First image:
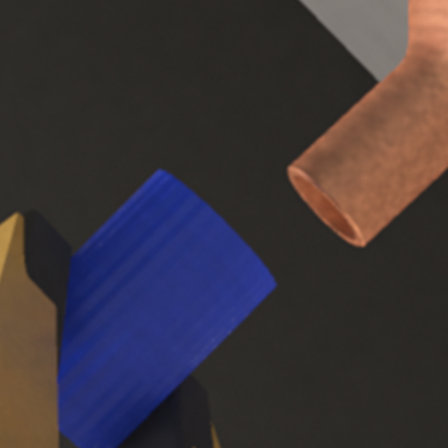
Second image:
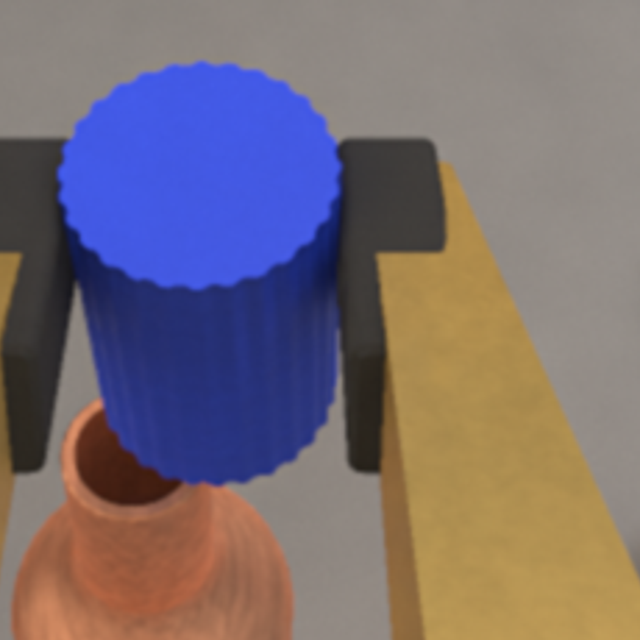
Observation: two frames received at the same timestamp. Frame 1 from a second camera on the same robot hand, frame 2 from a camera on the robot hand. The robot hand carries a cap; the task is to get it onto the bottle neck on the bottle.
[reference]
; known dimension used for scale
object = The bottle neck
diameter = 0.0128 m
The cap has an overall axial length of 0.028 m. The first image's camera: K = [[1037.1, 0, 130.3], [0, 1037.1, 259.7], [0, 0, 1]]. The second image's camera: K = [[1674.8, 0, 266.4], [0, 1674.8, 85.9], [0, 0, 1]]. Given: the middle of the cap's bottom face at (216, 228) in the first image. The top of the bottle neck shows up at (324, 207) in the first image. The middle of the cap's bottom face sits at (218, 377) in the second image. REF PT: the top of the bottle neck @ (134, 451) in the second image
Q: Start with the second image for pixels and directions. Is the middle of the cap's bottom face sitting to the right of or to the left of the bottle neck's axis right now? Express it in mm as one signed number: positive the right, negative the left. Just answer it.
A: 7.4
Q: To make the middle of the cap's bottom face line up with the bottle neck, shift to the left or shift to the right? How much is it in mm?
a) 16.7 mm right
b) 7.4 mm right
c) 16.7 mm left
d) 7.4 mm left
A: d
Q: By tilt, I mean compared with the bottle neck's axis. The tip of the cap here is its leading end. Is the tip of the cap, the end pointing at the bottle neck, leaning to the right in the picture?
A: Yes
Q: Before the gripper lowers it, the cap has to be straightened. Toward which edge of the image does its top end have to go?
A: Right
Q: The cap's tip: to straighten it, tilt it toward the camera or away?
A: Toward, by 2°.
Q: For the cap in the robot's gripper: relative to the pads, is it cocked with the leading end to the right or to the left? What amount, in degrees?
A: Right, 1°
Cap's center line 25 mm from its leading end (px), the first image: (64, 381)
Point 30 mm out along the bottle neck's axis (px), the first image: (139, 379)
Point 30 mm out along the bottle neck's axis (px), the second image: (110, 244)
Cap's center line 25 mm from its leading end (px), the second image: (201, 197)
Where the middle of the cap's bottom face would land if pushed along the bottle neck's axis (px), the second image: (221, 448)
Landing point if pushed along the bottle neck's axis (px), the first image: (287, 162)
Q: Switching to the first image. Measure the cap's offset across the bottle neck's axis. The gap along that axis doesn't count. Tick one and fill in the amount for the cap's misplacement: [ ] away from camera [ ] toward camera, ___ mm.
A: Toward camera, 2.9 mm
